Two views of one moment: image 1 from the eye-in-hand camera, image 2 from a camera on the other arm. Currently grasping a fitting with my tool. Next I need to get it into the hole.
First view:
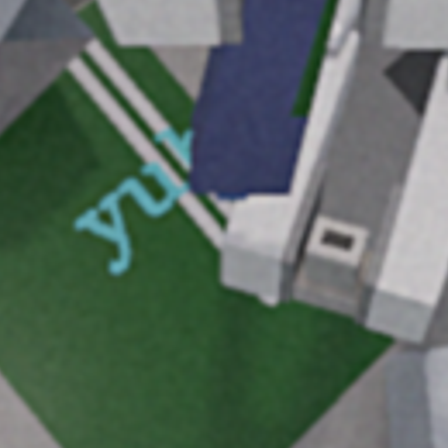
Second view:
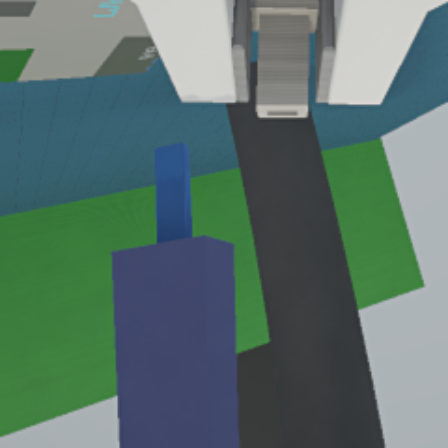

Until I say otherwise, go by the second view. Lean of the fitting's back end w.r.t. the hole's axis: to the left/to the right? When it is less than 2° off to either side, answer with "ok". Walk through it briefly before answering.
Tip at [171, 147]
30 mm back along its center line: [179, 373]
If it were straight, that would be at [153, 375]
The difference has a component of 26.5 px to the right
At about 8.05 px/mm, that's 26.5 / 8.05 = 3.3 mm
Its back end leans asin(3.3 / 30) = 6° that way, so its tip points to the left
Final answer: Right
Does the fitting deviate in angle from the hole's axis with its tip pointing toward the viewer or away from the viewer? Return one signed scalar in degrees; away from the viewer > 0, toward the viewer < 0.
+3
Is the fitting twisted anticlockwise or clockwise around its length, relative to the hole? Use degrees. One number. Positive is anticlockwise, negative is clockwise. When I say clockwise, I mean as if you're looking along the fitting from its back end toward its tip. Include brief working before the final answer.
Across its tip, its midline runs from [157, 150] to [186, 144]
Matched to the hole, that would run from [156, 148] to [187, 145]
So it's rolled about 18° anticlockwise
Final answer: +18
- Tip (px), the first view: [231, 193]
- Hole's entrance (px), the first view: [337, 240]
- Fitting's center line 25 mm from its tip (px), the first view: [248, 126]
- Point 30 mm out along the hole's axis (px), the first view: [346, 169]
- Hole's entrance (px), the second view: [282, 113]
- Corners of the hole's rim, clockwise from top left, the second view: [266, 110], [298, 111], [297, 115], [266, 115]
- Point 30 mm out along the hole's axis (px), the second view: [278, 327]
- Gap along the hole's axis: 5.5 mm
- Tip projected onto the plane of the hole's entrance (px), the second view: [174, 111]
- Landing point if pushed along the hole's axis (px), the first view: [232, 206]
